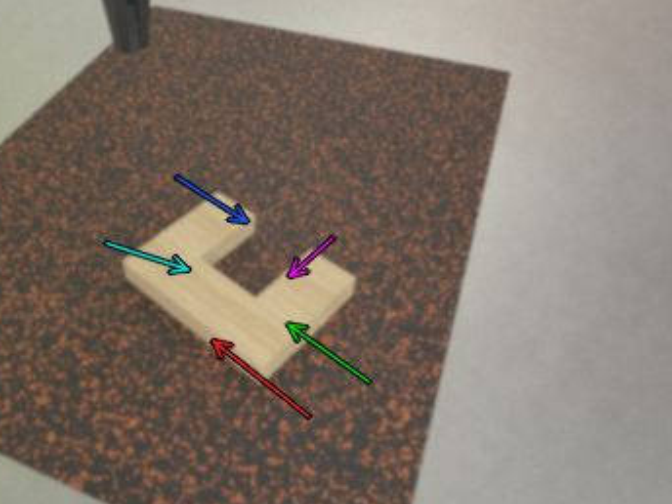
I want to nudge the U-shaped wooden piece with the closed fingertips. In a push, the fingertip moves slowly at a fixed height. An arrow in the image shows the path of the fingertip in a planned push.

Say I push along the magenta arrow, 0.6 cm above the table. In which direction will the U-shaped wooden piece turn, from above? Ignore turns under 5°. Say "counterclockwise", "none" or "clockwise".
clockwise
